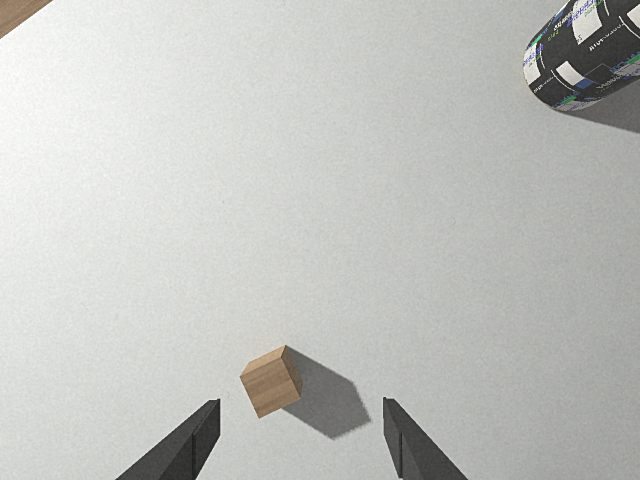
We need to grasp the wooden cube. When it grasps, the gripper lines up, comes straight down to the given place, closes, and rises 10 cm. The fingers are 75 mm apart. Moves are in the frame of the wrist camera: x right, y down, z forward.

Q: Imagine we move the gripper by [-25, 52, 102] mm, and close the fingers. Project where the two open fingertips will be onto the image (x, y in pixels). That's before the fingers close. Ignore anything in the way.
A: [226, 416] and [325, 415]

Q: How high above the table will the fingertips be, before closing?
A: 17 mm

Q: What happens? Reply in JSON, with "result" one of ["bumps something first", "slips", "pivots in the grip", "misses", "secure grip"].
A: {"result": "slips"}

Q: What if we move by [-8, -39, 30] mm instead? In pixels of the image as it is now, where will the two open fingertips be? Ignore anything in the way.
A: [221, 318] and [358, 317]

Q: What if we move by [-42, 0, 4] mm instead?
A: [133, 412] and [291, 411]

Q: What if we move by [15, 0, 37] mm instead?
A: [266, 383] and [398, 382]
